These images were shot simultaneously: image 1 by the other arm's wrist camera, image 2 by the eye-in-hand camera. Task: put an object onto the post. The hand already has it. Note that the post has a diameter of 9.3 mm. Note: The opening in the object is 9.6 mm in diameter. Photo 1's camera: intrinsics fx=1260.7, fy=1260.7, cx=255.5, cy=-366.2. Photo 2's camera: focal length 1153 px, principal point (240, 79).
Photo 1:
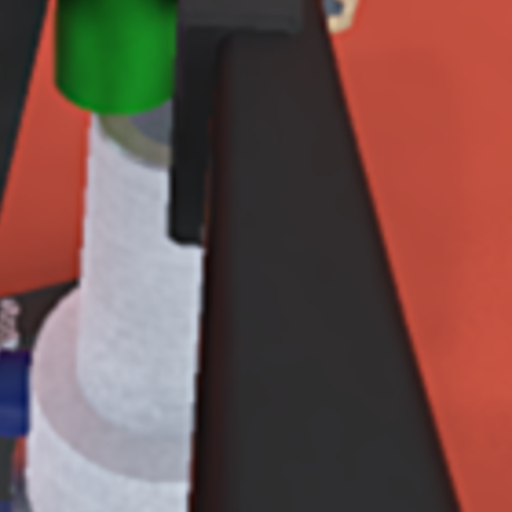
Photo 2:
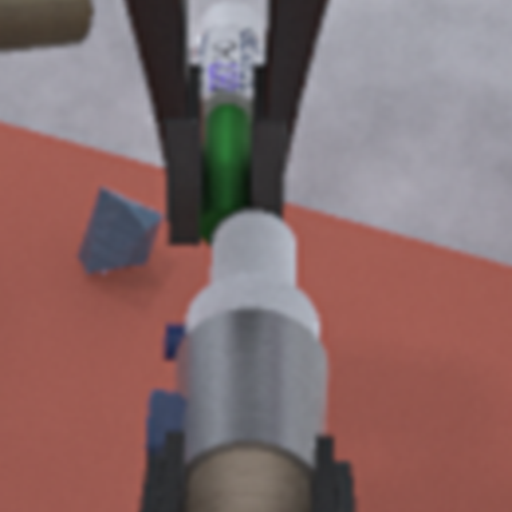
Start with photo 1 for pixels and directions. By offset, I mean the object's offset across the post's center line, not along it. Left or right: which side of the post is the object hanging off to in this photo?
right

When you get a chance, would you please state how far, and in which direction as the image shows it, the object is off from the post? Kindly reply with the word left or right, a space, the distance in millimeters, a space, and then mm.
right 5.4 mm

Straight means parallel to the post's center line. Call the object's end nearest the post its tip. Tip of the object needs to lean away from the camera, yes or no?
No

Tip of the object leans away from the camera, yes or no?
Yes

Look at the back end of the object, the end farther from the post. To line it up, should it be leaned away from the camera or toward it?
Away

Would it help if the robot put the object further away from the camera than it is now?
No

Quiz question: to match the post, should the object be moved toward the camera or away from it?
Toward it

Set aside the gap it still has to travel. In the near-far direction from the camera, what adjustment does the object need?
Move it nearer the camera.
